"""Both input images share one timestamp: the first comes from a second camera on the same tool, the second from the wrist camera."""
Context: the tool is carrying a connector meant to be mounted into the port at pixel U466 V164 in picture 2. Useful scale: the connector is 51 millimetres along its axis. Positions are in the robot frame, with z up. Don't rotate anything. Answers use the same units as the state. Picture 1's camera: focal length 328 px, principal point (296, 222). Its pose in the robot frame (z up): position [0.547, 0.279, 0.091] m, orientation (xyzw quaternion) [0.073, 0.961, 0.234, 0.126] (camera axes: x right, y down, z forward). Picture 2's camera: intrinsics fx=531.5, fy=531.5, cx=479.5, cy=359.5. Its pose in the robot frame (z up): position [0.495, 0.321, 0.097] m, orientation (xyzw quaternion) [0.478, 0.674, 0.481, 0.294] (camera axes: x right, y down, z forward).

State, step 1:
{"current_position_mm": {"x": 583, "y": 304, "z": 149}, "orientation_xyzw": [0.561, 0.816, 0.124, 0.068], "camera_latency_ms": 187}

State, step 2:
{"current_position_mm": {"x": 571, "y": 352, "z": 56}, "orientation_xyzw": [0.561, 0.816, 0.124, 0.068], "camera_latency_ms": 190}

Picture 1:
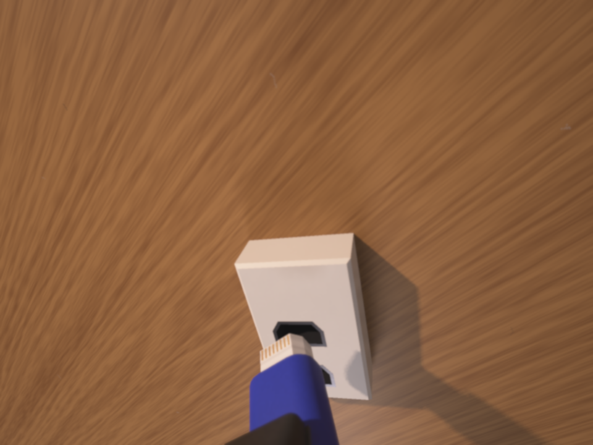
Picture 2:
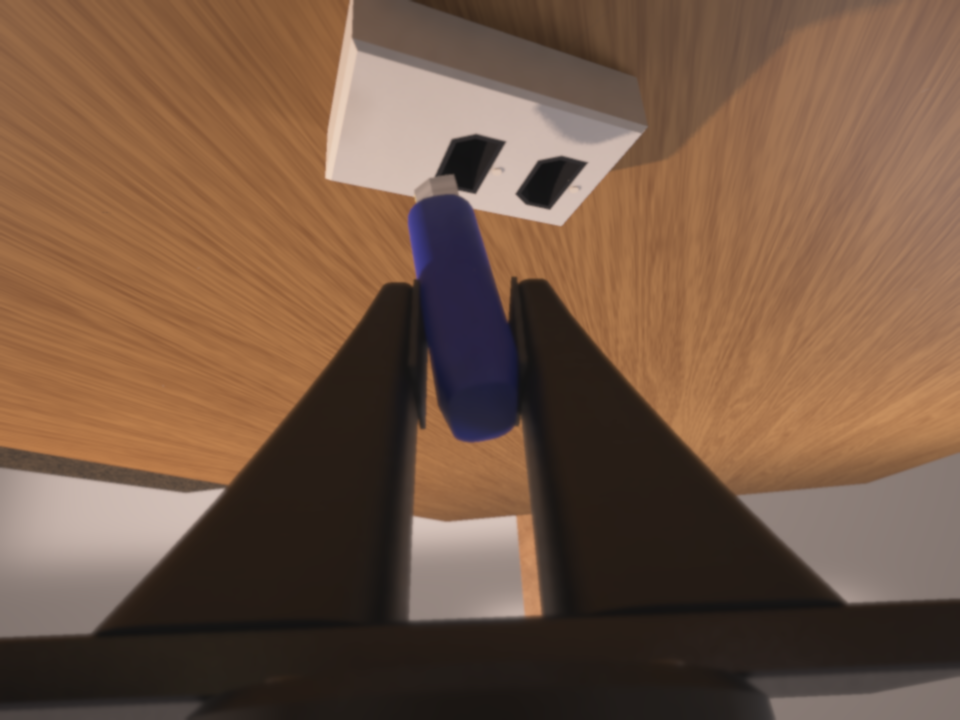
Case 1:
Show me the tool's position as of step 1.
{"x": 583, "y": 304, "z": 149}
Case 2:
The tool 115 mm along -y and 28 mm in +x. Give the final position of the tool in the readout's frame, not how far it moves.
{"x": 599, "y": 237, "z": 56}
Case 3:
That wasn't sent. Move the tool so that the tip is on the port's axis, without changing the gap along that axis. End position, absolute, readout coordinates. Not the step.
{"x": 571, "y": 359, "z": 56}
